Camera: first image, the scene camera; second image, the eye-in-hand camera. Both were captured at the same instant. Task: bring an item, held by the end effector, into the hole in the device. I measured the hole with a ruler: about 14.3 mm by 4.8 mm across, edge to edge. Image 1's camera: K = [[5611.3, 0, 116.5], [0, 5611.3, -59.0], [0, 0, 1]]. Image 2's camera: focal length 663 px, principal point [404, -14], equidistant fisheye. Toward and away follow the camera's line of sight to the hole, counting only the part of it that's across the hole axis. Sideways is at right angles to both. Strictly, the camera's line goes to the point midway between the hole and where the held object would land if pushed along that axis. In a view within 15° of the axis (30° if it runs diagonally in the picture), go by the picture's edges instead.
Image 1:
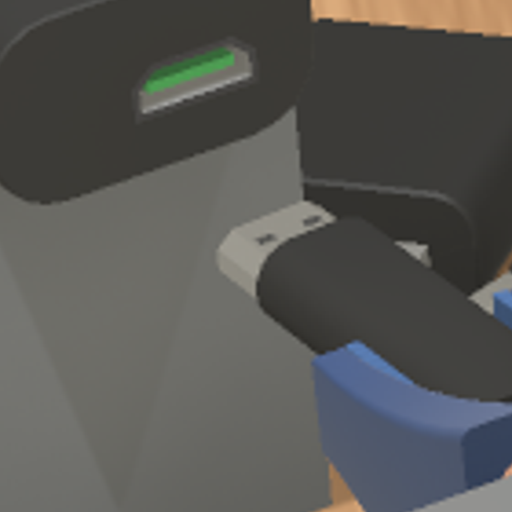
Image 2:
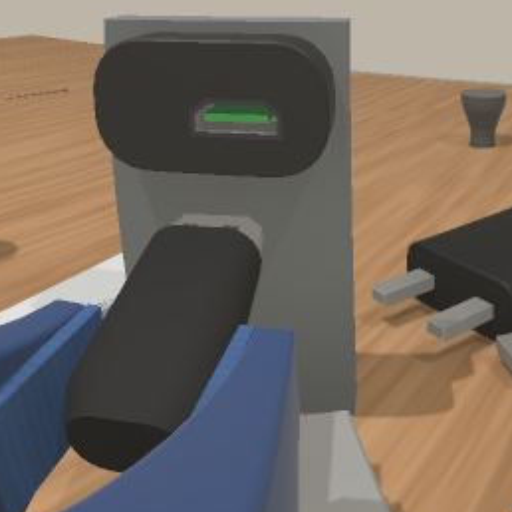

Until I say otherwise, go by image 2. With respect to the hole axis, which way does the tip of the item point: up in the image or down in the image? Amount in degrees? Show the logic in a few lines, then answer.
Tip at [217, 227]
30 mm back along its center line: [168, 343]
If it were straight, that would be at [152, 326]
The difference has a component of 15.9 px down in the image
At about 7.4 px/mm, that's 15.9 / 7.4 = 2.1 mm
Its back end leans asin(2.1 / 30) = 4° that way, so its tip points up in the image
Answer: 4° up
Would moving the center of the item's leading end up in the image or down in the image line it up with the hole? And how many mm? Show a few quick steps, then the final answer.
Tip at [217, 227], hole at [235, 119]
Gap along the axis ≈ 14.4 mm
Pushed straight in, it lands at [238, 195]
Its miss has a component of 76.5 px down in the image
Scale that way ≈ 5.6 px/mm
Offset = 76.5 / 5.6 = 13.7 mm
Answer: 13.7 mm up
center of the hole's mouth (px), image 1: [194, 76]
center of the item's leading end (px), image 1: [268, 230]
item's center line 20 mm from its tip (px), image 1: [370, 308]
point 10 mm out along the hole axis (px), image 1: [239, 108]
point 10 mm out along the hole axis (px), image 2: [219, 134]
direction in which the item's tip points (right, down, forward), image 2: [-0.07, -0.11, 0.99]
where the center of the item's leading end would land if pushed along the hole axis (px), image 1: [204, 182]
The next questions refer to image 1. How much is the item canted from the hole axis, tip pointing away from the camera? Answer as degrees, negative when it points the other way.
-5
